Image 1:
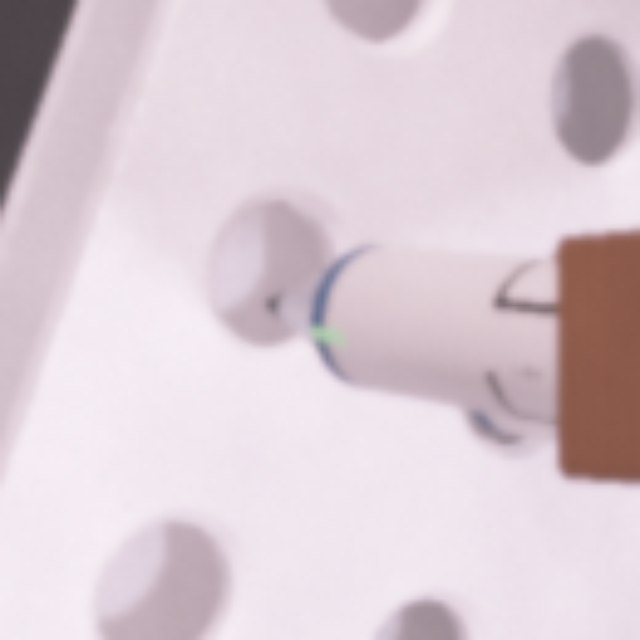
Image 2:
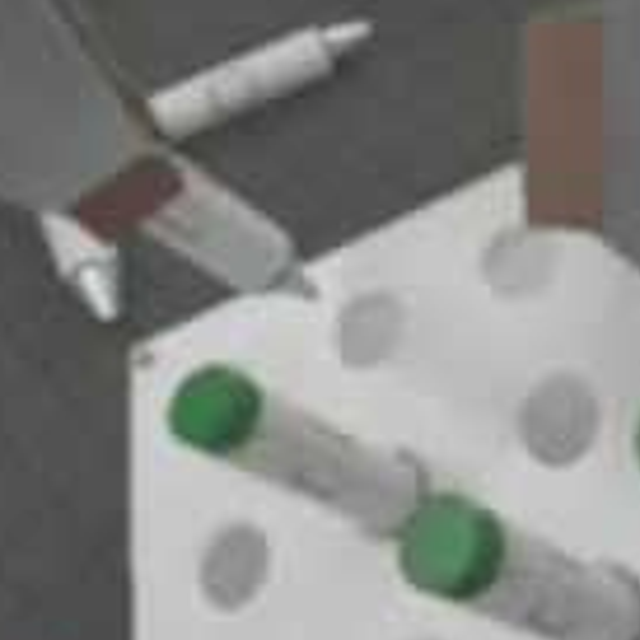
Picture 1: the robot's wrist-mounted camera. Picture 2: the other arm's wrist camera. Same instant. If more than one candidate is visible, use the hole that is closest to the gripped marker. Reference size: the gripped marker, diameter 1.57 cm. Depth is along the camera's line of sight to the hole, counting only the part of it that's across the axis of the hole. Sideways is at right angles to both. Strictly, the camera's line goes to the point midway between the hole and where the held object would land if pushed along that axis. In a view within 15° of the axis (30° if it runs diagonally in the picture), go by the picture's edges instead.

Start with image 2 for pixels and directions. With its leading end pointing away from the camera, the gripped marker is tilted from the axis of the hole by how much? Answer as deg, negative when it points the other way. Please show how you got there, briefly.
Leading end at x=317, y=297
50 mm back along its center line: x=181, y=206
If it were straight, that would be at x=181, y=206
The difference has a component of 0.0 px away from the camera
At about 3.09 px/mm, that's 0.0 / 3.09 = 0.0 mm
Its back end leans asin(0.0 / 50) = 0° that way
Answer: 0
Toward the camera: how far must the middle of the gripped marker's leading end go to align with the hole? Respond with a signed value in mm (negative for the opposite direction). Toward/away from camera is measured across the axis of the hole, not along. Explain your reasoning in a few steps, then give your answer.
Image 2: leading end at x=317, y=297, hole at x=365, y=331
Image 1: leading end at x=271, y=304, hole at x=284, y=276
Let g be the gap along the axis, d the offset away from image 2's camera, and s the offset downward in image 2
s ≈ -0.3 mm
In image 2 it looks 14.3 mm out along the axis: 0.65 g + 0.76 d = 14.3
In image 1 it looks -1.1 mm out along the axis: 0.55 g - 0.77 d + 0.34 s = -1.1
Solving: g = 11.2 mm, d = 9.3 mm
Answer: 9.3
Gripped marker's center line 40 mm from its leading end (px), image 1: x=493, y=333
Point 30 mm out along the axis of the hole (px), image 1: x=431, y=291
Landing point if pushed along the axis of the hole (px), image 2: x=342, y=315
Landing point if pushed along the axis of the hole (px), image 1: x=222, y=297
